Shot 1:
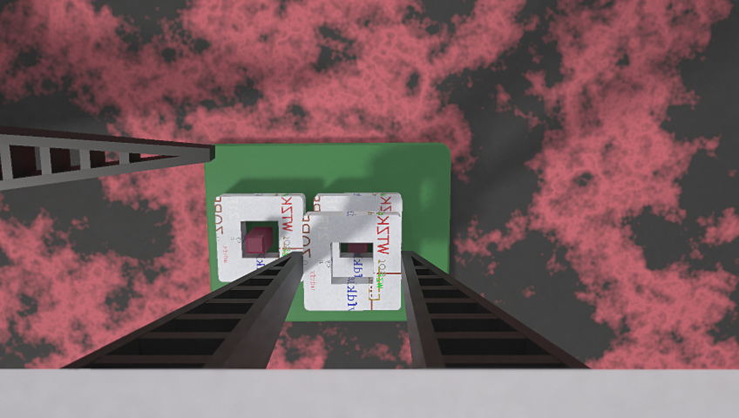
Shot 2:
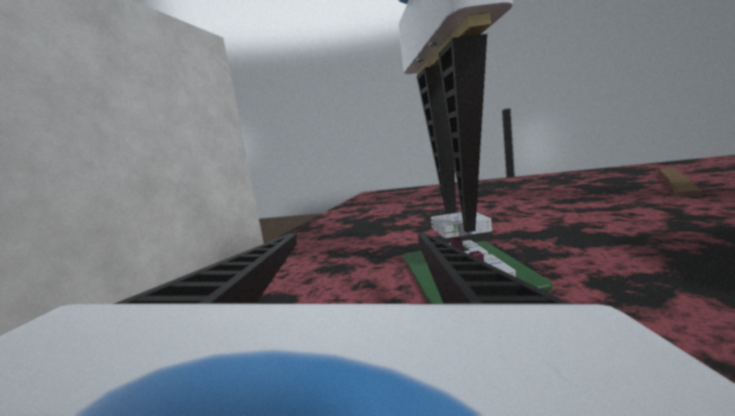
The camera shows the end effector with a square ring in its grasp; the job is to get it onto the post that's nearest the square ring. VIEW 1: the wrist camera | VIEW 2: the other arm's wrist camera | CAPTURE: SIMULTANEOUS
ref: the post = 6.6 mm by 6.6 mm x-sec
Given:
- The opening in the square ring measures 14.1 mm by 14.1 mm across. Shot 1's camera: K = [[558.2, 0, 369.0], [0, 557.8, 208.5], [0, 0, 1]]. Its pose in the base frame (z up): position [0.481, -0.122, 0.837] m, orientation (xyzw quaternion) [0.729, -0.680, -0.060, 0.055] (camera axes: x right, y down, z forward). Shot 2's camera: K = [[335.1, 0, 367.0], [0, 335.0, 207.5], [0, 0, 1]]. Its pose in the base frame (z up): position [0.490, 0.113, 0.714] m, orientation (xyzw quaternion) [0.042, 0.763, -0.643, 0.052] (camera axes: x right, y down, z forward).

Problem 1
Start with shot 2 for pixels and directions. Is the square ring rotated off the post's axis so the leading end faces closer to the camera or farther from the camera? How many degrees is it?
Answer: 0°
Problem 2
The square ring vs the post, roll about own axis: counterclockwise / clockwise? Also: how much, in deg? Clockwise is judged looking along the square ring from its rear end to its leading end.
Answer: 0°
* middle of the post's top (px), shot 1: (357, 244)
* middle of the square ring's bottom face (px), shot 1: (353, 257)
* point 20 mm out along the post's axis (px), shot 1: (355, 258)
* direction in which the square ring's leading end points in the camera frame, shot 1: [0.01, -0.16, 0.99]
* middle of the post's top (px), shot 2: (456, 237)
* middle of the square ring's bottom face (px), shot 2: (460, 229)
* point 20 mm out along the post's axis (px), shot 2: (453, 209)
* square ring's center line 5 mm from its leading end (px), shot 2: (459, 222)
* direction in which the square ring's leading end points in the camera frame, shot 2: [0.13, 0.98, 0.17]
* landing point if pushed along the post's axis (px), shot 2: (461, 237)
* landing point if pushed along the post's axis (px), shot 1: (353, 253)
